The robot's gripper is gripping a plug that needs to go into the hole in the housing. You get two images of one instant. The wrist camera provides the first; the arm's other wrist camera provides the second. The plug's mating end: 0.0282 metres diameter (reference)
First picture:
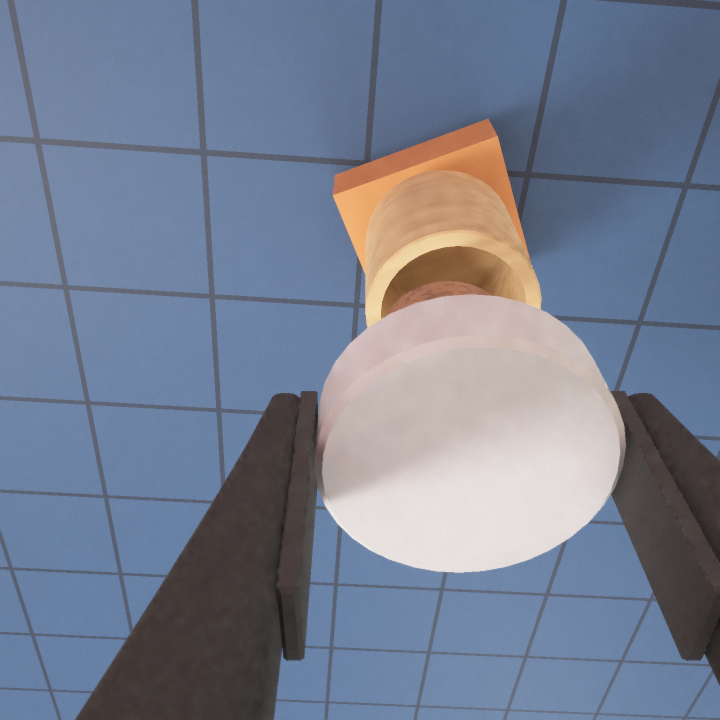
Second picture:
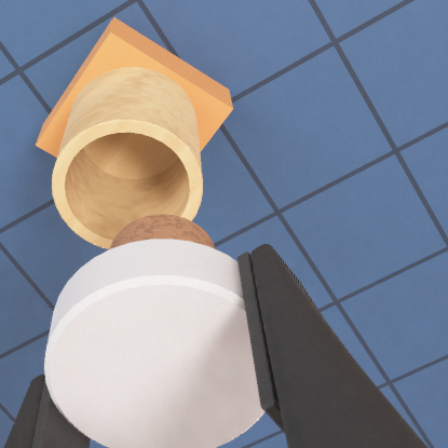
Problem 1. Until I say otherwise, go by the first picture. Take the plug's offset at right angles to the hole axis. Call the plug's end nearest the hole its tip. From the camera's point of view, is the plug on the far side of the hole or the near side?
The near side

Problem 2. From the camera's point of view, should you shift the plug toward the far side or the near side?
The far side

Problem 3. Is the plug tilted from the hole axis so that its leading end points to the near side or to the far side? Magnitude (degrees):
1° to the far side
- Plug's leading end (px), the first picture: [444, 341]
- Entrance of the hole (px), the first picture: [453, 312]
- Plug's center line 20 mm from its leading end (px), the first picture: [458, 414]
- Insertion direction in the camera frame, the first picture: [0.01, -0.56, 0.83]
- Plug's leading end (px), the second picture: [162, 260]
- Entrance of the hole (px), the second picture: [127, 189]
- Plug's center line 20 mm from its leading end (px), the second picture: [162, 326]
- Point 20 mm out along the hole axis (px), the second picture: [122, 236]
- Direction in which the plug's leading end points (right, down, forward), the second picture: [-0.01, -0.41, 0.91]
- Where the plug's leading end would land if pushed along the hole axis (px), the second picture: [162, 203]
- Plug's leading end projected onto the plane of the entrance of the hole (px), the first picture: [433, 277]

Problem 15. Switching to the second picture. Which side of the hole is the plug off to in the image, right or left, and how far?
Right, 8.4 mm

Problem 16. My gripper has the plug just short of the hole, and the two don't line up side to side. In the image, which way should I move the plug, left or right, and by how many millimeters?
Left, 8.4 mm
